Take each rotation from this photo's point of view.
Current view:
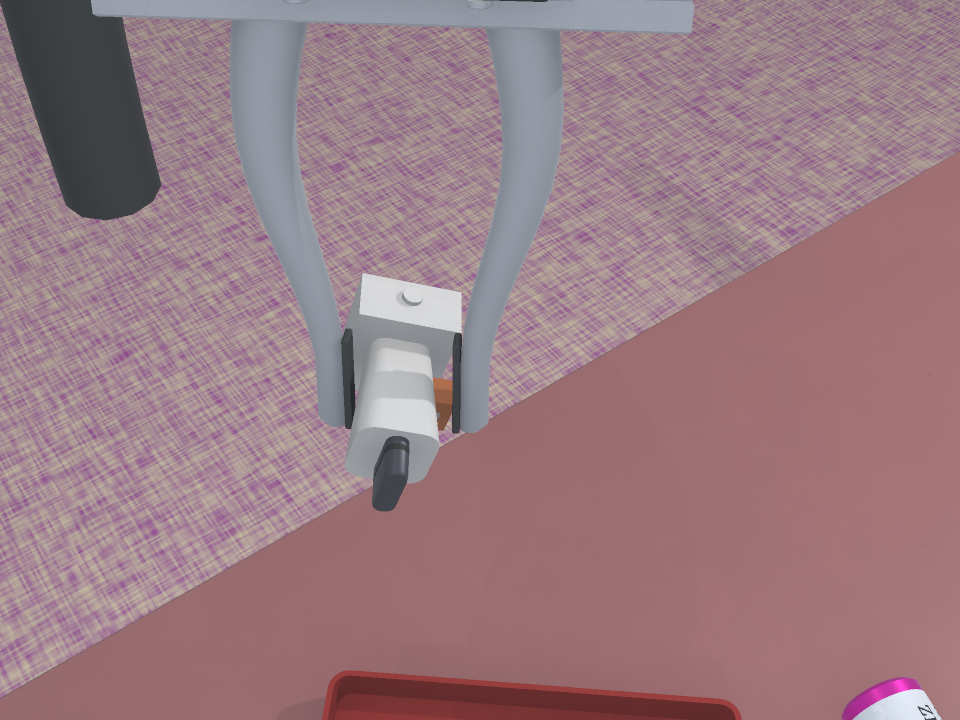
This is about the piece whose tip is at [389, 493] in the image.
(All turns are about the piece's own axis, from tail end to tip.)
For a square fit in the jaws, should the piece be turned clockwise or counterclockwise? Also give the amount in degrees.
Counterclockwise, 17 deg

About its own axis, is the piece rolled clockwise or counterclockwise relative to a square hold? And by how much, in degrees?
Clockwise, 17 deg
